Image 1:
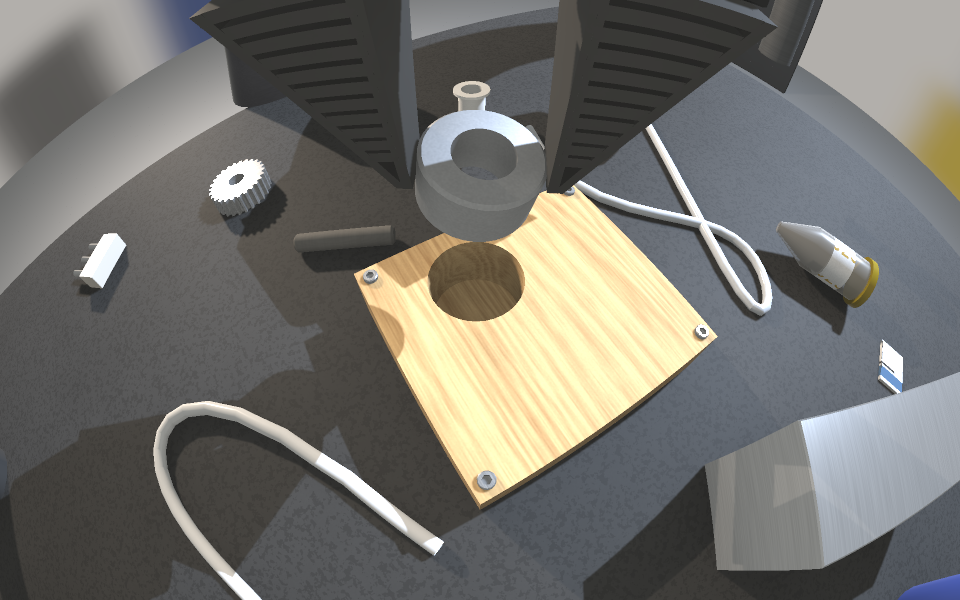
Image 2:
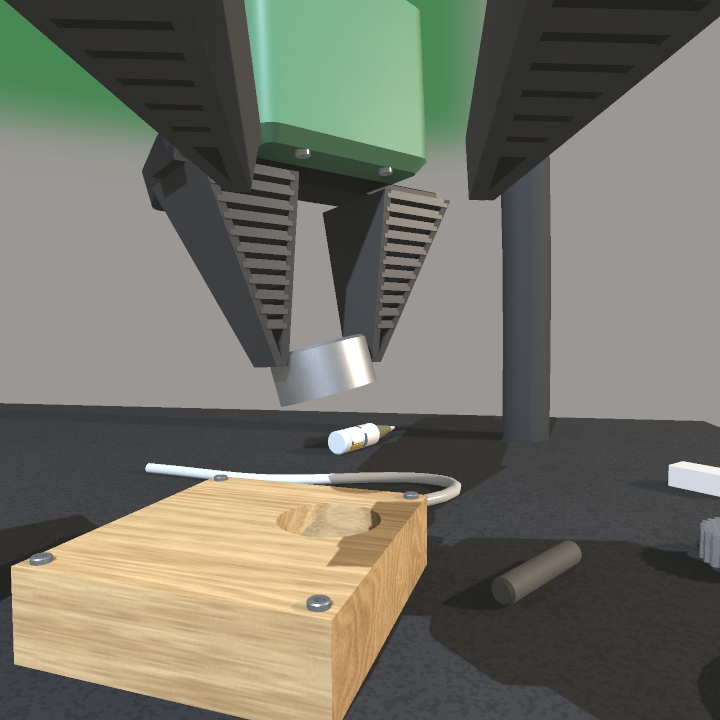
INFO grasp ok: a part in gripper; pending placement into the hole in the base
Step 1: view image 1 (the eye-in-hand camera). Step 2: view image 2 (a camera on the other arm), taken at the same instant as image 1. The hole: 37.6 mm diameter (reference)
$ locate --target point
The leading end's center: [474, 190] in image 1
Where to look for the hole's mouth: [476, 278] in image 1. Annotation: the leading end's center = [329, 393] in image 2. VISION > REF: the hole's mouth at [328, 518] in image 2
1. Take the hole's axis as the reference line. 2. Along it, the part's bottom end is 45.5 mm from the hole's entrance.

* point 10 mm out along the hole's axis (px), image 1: [476, 262]
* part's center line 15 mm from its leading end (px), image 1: [483, 158]
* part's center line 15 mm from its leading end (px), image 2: [318, 352]
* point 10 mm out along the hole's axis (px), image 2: [328, 491]
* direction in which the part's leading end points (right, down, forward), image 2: [0.26, 0.96, 0.00]
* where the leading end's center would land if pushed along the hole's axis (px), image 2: [329, 518]
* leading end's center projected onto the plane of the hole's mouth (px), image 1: [475, 279]
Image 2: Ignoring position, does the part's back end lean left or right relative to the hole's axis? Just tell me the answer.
left
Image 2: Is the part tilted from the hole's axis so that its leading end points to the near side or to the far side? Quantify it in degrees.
near side, 4°
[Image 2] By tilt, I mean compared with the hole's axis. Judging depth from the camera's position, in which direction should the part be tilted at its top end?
Toward the camera's position
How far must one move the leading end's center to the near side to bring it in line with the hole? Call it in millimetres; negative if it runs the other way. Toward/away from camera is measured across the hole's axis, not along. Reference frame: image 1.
-0.1
